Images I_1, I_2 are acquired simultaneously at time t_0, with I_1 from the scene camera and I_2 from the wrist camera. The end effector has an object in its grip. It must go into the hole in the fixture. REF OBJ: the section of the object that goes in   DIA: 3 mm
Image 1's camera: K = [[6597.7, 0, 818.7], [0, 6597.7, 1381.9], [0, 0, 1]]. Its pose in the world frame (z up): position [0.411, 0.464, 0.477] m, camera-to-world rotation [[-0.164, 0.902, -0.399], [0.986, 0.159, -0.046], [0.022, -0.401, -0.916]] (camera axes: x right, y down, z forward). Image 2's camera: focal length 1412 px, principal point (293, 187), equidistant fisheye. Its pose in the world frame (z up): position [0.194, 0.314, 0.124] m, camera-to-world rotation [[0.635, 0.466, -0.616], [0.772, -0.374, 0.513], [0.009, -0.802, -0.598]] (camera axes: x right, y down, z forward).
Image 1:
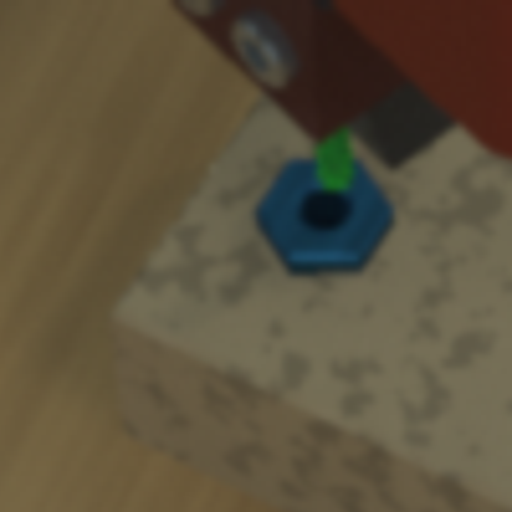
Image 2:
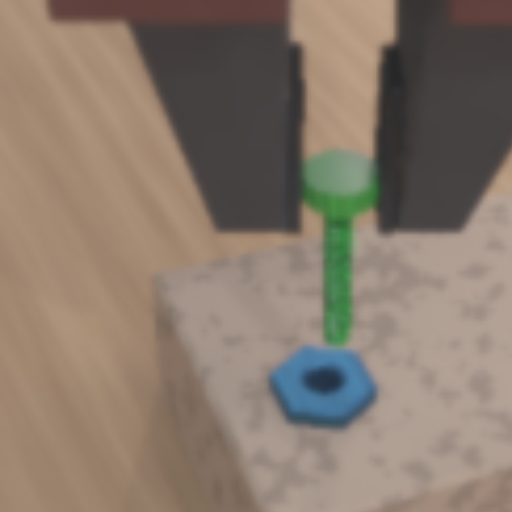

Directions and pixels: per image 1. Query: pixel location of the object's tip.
(336, 176)

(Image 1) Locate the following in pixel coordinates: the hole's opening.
(324, 206)

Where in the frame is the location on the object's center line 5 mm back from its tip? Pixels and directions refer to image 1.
(332, 140)

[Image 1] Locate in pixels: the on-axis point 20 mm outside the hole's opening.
(312, 63)

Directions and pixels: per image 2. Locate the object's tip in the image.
(337, 337)

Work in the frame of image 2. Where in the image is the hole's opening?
(323, 377)

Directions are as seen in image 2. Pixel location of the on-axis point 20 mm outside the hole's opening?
(328, 227)

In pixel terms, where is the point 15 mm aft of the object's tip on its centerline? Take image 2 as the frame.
(339, 223)

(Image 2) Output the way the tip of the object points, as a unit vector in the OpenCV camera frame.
[0.01, 0.79, 0.61]

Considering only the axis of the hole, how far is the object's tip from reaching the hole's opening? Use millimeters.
5.1 mm

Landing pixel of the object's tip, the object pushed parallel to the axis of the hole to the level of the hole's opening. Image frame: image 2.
(335, 373)

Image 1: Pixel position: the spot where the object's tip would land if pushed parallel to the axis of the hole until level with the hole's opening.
(339, 212)
